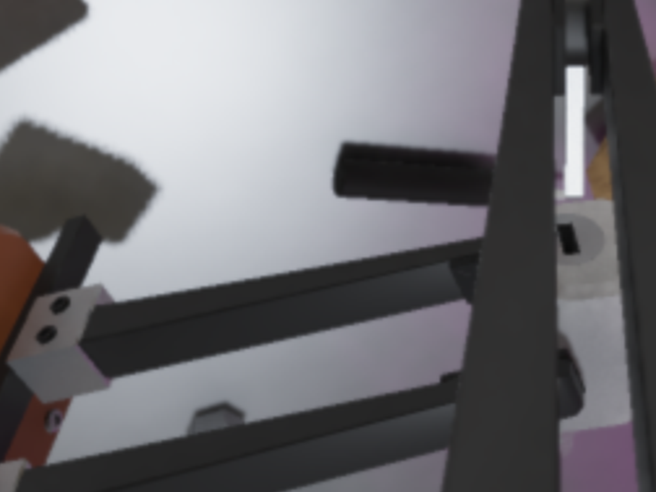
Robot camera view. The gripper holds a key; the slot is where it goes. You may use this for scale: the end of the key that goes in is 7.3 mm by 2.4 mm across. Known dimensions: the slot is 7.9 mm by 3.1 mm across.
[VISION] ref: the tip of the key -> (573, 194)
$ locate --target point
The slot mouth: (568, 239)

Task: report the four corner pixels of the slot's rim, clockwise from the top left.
(556, 224), (572, 222), (580, 253), (563, 255)
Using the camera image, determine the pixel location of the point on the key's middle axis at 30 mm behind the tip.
(574, 45)
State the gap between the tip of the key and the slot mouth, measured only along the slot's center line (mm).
14.2 mm
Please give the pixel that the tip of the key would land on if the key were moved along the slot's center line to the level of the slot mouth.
(572, 256)
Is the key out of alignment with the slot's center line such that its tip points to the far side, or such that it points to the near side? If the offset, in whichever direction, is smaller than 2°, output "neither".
neither
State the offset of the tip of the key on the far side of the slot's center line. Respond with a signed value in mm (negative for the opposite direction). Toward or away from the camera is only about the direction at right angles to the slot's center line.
-4.2
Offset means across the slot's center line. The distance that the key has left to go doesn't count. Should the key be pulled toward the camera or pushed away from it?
pushed
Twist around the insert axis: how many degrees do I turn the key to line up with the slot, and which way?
9.4°, counterclockwise
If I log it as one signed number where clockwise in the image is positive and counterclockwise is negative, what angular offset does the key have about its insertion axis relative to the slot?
9.4°
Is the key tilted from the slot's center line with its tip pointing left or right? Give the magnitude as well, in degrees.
Right, 0.3°
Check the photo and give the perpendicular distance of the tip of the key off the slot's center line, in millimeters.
4.3 mm
